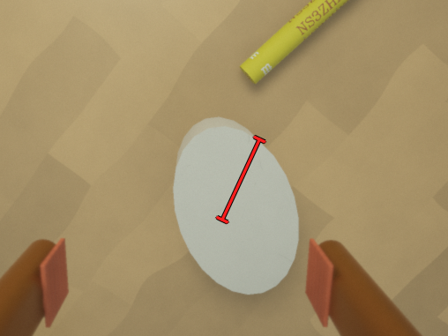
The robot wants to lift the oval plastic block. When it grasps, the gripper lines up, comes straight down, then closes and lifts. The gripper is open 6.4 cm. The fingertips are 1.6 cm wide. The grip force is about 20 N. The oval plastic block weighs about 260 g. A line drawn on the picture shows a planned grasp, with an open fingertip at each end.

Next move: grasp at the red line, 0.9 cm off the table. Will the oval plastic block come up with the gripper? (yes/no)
no
